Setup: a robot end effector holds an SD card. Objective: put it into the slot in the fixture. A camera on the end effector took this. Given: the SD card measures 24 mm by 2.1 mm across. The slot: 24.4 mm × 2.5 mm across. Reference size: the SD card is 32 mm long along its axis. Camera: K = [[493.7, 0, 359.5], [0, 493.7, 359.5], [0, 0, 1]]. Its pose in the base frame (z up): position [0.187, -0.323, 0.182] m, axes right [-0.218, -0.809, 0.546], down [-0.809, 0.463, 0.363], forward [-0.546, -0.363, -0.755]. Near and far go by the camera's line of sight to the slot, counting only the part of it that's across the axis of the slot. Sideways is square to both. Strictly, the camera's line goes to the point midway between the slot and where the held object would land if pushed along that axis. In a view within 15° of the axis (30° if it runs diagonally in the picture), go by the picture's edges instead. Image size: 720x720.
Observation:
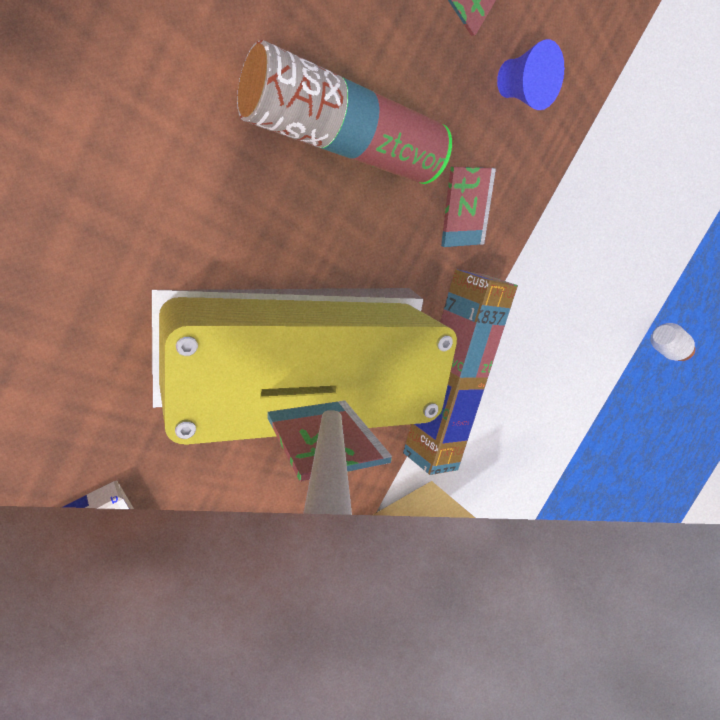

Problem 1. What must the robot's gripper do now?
Roll the SD card 5 degrees clockwise, as seen from its back end. Shift the SD card 1 mm to the right and 1 mm toward the viewer. Then slide it straight in.
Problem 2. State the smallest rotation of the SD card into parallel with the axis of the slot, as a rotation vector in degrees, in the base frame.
[0, 0, 0]
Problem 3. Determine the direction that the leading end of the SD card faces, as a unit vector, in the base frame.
[-0.07, -0.16, -0.99]
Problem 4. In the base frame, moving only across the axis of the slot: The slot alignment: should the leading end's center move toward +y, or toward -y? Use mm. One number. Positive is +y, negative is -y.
-1
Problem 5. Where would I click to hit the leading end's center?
(307, 408)
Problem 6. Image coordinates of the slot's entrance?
(300, 391)
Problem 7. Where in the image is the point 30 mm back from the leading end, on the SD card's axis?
(344, 464)
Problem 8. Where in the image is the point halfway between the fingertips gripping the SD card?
(330, 434)
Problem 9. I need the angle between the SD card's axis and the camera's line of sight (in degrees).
33 degrees
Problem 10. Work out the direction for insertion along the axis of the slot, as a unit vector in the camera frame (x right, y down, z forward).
[-0.40, -0.37, 0.84]
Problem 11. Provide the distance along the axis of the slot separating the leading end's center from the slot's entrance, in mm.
9 mm
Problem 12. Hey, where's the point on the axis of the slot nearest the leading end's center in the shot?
(309, 404)
